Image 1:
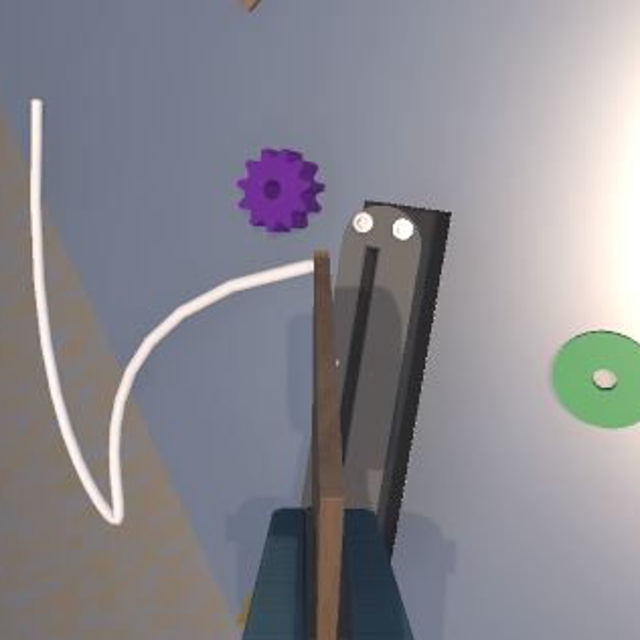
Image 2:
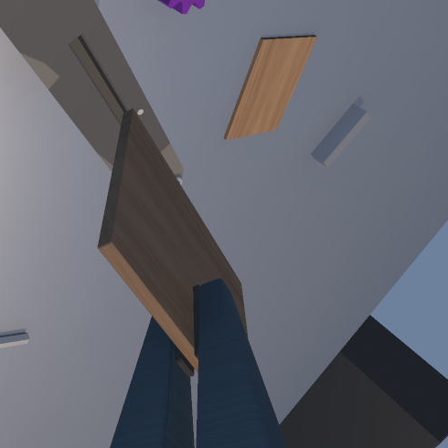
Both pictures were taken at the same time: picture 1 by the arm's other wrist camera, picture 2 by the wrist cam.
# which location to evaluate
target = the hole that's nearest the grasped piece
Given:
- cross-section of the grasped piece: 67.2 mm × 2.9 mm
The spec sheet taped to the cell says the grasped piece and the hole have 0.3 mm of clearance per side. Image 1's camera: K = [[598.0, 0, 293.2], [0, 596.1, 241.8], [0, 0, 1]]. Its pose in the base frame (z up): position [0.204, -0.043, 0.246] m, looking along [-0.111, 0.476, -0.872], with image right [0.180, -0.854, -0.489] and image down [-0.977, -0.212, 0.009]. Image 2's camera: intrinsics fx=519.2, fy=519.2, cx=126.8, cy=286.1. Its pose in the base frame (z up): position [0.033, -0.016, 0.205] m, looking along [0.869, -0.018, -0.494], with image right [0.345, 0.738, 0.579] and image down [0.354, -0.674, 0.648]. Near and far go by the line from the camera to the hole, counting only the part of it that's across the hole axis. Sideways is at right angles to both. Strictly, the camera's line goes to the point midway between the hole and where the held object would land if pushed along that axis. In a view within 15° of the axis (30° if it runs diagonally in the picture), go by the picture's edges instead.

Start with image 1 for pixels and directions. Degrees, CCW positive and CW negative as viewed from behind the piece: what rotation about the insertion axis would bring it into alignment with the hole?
-4°

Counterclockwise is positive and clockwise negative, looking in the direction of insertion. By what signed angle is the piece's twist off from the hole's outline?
+4°

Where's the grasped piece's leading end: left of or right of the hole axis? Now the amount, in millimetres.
right, 0.3 mm

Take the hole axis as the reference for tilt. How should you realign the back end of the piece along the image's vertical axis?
Tilt it up

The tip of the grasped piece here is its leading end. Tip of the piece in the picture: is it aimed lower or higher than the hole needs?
higher

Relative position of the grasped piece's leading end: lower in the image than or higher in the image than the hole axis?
higher
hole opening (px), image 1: [353, 366]
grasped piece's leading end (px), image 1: [319, 376]
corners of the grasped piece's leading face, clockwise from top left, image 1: [313, 250], [329, 250], [323, 472], [311, 472]
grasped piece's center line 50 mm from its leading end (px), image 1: [325, 608]
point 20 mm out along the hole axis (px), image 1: [335, 385]
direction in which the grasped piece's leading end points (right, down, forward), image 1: [0.02, -0.52, 0.85]
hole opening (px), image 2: [126, 121]
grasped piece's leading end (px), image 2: [189, 208]
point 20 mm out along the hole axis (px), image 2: [156, 163]
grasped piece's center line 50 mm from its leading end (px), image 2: [191, 339]
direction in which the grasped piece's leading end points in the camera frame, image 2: [0.08, -0.68, 0.73]
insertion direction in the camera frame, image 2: [-0.43, -0.77, 0.48]
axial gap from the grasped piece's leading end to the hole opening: 35.3 mm
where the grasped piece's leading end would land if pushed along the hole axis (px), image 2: [135, 131]
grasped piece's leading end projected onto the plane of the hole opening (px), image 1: [354, 344]

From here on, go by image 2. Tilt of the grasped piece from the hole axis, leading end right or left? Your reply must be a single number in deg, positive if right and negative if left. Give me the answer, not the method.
18

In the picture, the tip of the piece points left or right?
right
